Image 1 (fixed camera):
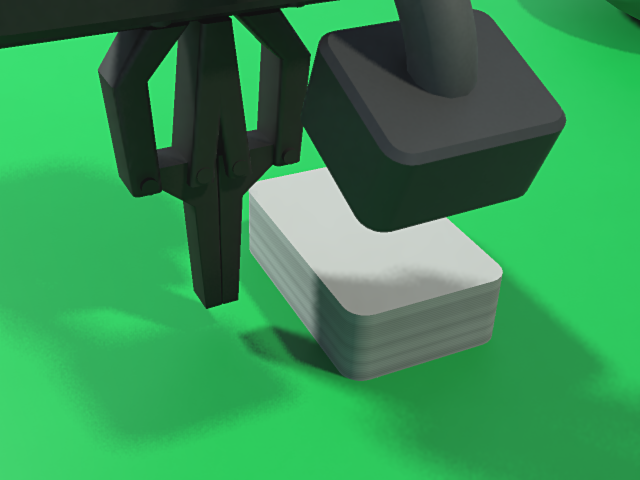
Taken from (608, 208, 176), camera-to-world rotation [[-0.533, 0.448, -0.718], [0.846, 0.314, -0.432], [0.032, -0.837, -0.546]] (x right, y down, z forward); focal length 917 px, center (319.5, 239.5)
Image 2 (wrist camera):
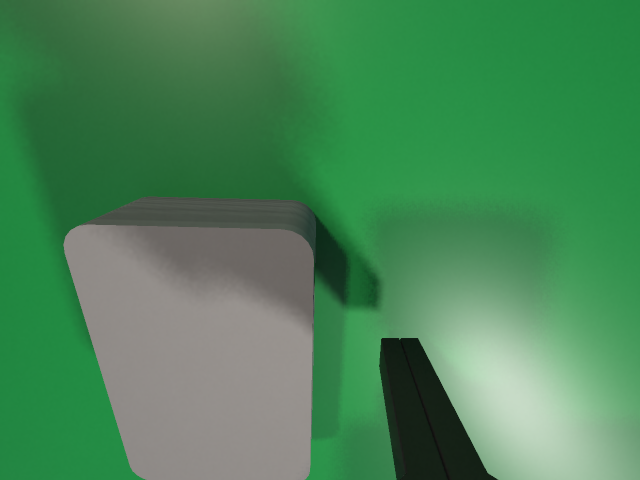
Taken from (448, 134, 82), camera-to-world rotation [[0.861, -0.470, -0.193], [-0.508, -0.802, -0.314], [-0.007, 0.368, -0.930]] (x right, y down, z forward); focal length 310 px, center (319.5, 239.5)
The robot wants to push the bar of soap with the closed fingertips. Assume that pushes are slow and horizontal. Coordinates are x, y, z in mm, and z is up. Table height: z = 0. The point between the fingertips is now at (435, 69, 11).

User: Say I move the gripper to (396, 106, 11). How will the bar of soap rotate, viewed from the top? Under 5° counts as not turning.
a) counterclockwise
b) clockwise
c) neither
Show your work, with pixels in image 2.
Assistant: The push goes from (398, 352) to (209, 315).
In image 2, it goes mostly left.
The center of mass is at (221, 346).
The push's line passes above the center of mass.
Pushing left, above the center of mass, turns it counterclockwise.
Answer: a
